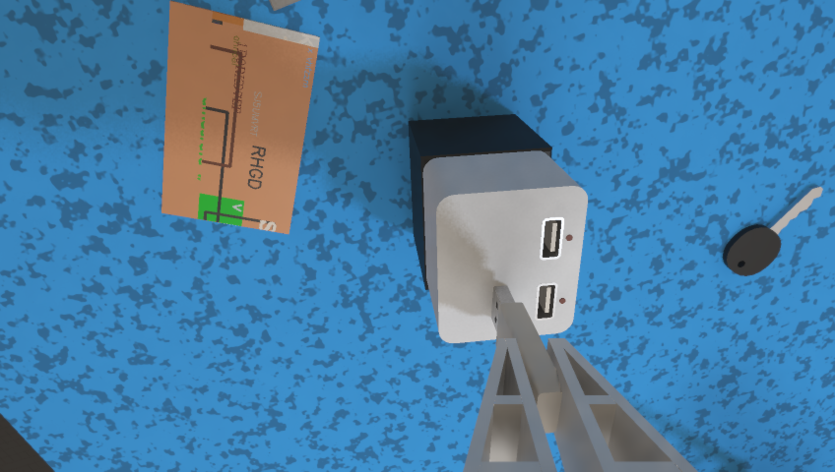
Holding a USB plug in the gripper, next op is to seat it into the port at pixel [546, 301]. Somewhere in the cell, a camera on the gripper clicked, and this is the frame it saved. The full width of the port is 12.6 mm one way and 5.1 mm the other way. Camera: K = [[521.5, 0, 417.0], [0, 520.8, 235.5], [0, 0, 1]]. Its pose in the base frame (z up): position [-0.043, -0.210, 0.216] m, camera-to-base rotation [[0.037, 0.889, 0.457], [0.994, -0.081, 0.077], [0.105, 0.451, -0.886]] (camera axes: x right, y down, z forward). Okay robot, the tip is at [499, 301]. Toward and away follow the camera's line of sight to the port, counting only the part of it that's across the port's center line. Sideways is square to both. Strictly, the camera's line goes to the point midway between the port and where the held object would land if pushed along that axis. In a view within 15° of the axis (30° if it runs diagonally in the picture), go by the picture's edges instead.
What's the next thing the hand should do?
Twist the USB plug 2° anticlockwise, as seen from its tail end. Move the USB plug 13 mm to the right and 8 mm further from the camera. Then slide it straight in.
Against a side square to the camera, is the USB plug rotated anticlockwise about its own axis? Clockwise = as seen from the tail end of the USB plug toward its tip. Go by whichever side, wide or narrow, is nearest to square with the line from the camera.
no
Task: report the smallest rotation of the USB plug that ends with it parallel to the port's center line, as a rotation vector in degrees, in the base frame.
[0, 0, 0]
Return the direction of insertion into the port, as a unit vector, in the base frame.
[0.00, 0.00, -1.00]
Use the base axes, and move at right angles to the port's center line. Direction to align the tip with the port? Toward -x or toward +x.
+x
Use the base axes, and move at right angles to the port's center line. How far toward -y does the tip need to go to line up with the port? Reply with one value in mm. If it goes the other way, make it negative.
-15
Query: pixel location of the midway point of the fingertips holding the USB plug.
[528, 364]
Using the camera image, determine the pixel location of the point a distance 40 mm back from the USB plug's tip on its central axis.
[538, 392]
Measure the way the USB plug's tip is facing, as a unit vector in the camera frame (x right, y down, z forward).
[-0.11, -0.45, 0.89]
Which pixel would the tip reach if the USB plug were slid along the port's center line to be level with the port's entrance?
[498, 301]
